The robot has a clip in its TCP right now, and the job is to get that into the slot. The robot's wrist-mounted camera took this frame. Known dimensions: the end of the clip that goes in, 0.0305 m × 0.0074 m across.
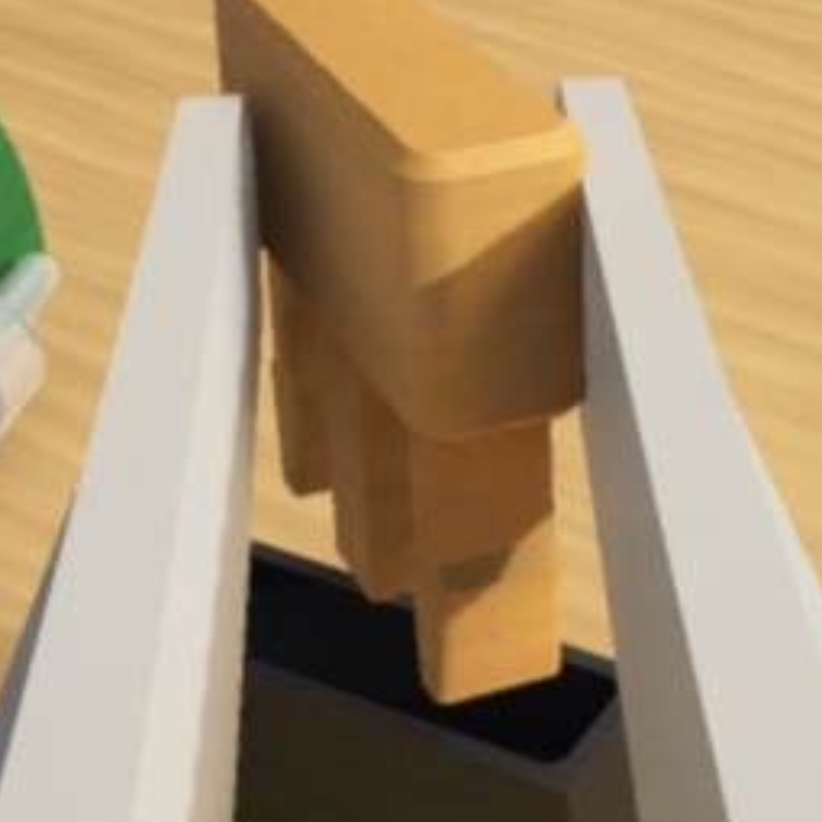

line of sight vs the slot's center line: 49 degrees
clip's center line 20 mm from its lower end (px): (395, 265)
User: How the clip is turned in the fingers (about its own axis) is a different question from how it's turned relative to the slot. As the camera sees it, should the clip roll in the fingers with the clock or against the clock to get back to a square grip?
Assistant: with the clock
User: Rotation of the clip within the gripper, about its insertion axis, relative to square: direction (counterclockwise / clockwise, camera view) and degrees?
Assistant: counterclockwise, 20°
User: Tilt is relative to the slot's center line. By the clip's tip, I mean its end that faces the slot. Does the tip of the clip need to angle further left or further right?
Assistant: Further right
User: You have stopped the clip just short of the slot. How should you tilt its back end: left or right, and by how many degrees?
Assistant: Left, 6°
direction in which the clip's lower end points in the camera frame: [0.03, 0.92, 0.40]
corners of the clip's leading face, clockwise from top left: (280, 477), (388, 451), (562, 672), (439, 705)
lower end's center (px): (411, 567)
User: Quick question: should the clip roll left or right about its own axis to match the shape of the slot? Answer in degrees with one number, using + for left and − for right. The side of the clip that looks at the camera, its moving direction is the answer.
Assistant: -34
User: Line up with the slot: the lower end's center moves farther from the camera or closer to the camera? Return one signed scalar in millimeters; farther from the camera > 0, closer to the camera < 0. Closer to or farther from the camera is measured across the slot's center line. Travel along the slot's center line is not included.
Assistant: -1
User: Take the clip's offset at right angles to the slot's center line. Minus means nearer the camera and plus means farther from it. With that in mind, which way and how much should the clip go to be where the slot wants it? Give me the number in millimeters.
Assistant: -1 mm
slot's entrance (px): (372, 647)
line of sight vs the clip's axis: 58 degrees
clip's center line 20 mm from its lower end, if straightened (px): (363, 291)
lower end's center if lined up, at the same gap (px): (360, 587)
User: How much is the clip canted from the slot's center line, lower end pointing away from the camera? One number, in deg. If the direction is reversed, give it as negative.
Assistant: -7
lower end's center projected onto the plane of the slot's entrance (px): (422, 628)
